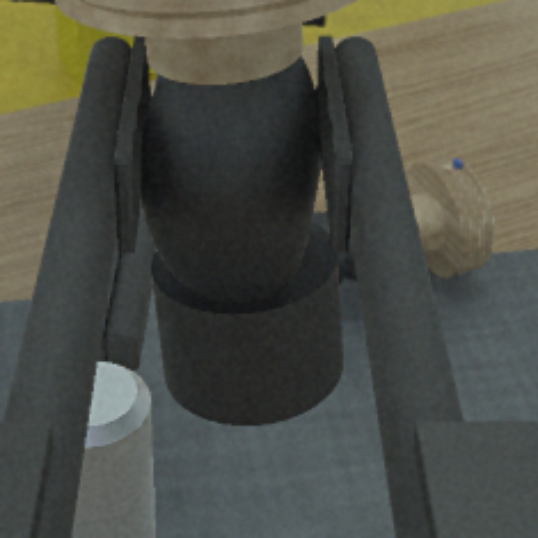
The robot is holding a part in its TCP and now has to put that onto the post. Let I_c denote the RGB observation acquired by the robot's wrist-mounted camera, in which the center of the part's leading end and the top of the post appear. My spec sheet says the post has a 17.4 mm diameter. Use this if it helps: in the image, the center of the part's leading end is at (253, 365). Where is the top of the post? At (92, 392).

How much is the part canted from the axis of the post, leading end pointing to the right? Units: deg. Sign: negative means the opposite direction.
4
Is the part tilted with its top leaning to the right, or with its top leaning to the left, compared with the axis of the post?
Left
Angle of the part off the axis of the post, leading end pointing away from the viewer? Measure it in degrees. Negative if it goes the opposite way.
-4
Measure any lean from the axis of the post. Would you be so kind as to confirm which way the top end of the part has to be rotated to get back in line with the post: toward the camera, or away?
Toward
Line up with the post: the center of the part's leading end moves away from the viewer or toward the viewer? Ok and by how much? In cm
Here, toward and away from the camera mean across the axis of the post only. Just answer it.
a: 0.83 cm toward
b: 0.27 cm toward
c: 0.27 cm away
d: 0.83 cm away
d
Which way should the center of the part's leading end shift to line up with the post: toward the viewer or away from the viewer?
Away
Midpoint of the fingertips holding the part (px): (233, 76)
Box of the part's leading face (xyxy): [164, 310, 343, 427]
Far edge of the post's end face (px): (93, 361)
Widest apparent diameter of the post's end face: 91 px
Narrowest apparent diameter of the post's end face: 64 px
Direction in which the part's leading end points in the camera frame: [0.08, 0.94, 0.34]
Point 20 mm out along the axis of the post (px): (85, 284)
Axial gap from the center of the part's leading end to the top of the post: 1.13 cm
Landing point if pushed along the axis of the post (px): (253, 426)
